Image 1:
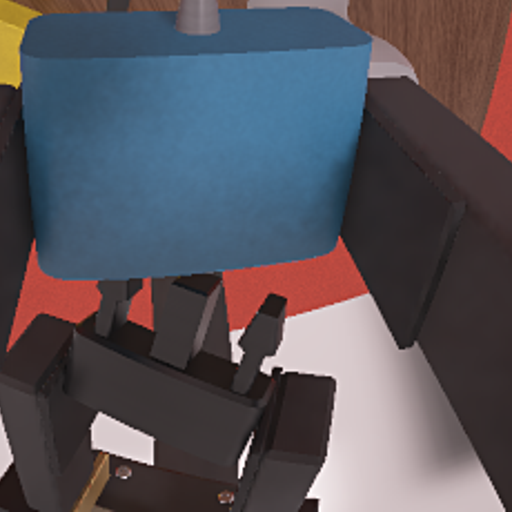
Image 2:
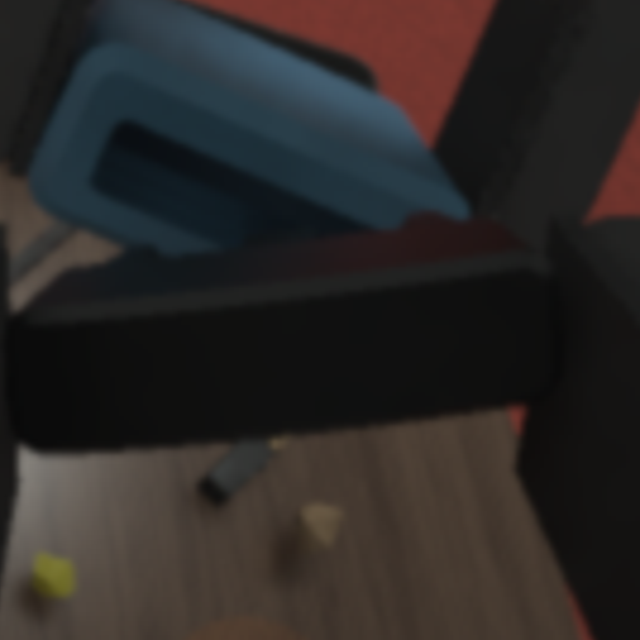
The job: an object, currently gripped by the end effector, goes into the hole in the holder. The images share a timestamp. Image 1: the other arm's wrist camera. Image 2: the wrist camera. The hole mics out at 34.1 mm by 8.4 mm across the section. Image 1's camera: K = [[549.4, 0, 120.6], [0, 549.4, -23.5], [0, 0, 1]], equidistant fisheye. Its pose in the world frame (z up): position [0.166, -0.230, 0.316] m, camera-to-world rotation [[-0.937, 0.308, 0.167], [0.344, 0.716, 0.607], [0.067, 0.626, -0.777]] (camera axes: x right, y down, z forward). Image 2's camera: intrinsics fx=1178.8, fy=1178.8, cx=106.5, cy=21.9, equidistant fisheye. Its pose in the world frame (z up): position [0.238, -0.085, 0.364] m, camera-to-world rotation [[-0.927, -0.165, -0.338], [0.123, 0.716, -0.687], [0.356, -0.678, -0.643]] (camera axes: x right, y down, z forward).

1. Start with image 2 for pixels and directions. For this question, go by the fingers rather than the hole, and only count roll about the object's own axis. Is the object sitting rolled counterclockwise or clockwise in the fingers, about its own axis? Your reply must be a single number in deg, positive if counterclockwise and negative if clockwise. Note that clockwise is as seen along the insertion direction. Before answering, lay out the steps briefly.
Across its leading end, its midline runs from [128, 286] to [443, 248]
Square in the fingers, that would run from [126, 267] to [444, 268]
So it's rolled about 7° counterclockwise
Answer: 7

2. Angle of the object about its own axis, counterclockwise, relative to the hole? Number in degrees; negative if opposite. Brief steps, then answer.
Across its leading end, its midline runs from [128, 286] to [443, 248]
Matched to the hole, that would run from [142, 198] to [425, 336]
So it's rolled about 33° counterclockwise
Answer: 33

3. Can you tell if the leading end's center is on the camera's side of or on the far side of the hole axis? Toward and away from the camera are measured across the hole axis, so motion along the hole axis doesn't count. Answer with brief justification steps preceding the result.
Image 2: leading end at [285, 269], hole at [255, 219]
Image 1: leading end at [198, 279], hole at [187, 239]
Let g be the gap along the axis, d the offset away from image 2's camera, and s the offset to the right in image 2
s ≈ 1.7 mm
In image 2 it looks 5.2 mm out along the axis: 0.39 g + 0.92 d - 0.02 s = 5.2
In image 1 it looks 6.7 mm out along the axis: 0.78 g - 0.55 d + 0.28 s = 6.7
Solving: g = 9.2 mm, d = 1.8 mm
Answer: Far side

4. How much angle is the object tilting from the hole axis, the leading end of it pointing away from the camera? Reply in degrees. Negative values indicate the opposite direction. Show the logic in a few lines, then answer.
Leading end at [285, 269]
30 mm back along its center line: [281, 345]
If it were straight, that would be at [327, 443]
The difference has a component of 96.4 px towards the camera
At about 12.03 px/mm, that's 96.4 / 12.03 = 8.0 mm
Its back end leans asin(8.0 / 30) = 15° that way, so its leading end points away from the camera
Answer: 15

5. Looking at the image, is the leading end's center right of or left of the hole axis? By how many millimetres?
Right, 1.7 mm

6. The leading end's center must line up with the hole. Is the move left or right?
Left
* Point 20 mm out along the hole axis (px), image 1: [180, 324]
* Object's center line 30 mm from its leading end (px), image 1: [158, 403]
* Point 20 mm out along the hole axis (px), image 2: [274, 308]
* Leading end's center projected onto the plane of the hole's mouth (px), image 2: [275, 231]
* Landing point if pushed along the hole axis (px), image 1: [202, 237]

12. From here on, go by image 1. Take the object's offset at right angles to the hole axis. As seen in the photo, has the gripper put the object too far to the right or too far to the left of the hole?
It has put it too far to the right.
